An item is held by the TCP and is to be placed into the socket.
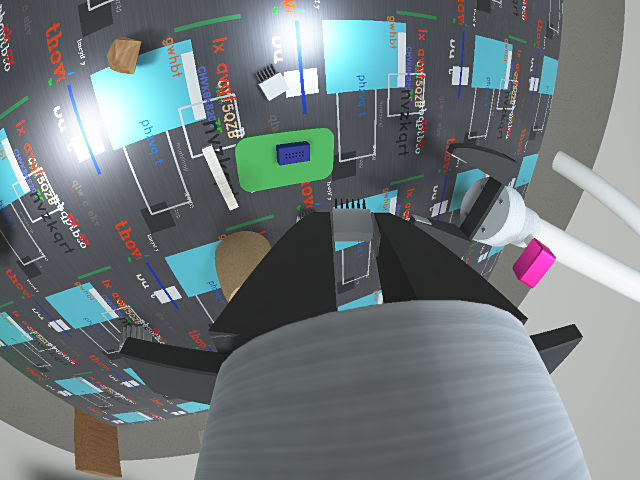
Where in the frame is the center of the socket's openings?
(294, 155)
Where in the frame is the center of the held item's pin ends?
(349, 201)
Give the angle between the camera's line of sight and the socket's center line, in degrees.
27
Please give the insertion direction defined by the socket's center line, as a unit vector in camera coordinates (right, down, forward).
[-0.38, -0.57, 0.73]
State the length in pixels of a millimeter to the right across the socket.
1.3
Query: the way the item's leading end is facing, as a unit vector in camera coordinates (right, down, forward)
[0.00, -0.74, 0.68]
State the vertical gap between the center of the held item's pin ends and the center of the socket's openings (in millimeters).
88.5
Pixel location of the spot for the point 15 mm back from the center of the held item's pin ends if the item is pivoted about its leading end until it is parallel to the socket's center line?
(365, 219)
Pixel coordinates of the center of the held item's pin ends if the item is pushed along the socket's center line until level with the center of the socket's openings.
(294, 140)
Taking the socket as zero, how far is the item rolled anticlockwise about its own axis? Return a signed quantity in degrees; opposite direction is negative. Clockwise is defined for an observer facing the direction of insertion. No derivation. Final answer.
3
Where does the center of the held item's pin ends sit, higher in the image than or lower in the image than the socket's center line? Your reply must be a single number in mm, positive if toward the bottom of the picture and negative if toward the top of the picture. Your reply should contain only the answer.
-11.1
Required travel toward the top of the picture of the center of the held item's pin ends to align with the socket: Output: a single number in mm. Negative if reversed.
-11.1
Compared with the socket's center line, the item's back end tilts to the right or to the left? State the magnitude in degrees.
22° left
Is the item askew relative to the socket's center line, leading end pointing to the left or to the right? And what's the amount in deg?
22° right
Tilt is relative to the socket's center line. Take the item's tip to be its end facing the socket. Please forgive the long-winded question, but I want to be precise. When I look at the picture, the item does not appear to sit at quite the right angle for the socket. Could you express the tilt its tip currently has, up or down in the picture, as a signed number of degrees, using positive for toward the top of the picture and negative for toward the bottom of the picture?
+9°
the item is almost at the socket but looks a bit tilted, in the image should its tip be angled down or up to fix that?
its tip should be angled down.
